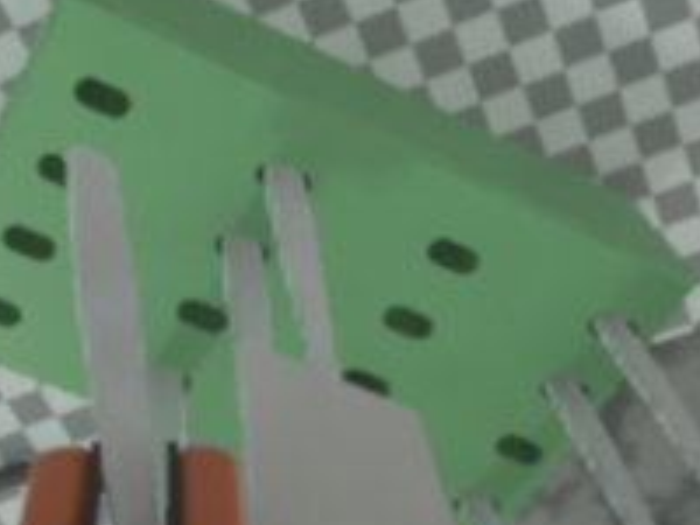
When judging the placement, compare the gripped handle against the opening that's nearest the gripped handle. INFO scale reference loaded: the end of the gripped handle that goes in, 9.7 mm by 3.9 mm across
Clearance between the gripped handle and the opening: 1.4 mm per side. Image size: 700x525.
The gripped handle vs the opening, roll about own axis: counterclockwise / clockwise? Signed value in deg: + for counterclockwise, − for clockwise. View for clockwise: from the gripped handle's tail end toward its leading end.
-4.6

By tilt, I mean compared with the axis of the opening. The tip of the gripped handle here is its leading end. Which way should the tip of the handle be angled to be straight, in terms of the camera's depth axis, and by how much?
Toward the camera, 2.9°

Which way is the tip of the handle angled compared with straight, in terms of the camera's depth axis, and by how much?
Away from the camera, 2.9°

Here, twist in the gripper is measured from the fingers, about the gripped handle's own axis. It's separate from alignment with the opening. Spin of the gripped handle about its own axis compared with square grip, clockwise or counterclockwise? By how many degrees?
Clockwise, 30.9°

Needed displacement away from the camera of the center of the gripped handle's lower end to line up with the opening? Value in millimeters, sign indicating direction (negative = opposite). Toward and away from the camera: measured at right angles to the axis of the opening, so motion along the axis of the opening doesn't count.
-2.1

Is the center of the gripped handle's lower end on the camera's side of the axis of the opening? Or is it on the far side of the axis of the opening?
Far side

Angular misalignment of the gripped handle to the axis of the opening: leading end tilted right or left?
Left

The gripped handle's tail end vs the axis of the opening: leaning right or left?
Right

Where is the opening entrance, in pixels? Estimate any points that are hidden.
[102, 98]

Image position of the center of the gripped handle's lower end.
[89, 154]

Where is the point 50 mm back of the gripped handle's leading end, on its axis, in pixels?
[107, 301]

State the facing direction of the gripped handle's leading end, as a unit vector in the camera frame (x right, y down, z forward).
[-0.13, -0.33, 0.93]

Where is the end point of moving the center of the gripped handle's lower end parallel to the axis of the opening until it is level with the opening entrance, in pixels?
[98, 106]

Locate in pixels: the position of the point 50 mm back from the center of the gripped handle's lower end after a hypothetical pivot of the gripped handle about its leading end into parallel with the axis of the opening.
[59, 310]
